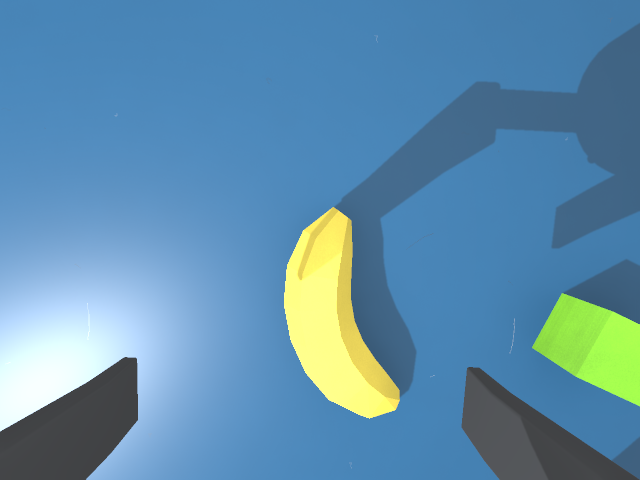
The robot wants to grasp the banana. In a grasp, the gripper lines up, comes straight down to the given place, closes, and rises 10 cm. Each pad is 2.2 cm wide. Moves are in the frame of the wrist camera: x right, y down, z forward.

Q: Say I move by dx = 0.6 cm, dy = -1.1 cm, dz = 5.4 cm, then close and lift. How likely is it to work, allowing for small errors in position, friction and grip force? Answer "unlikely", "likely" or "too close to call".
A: unlikely
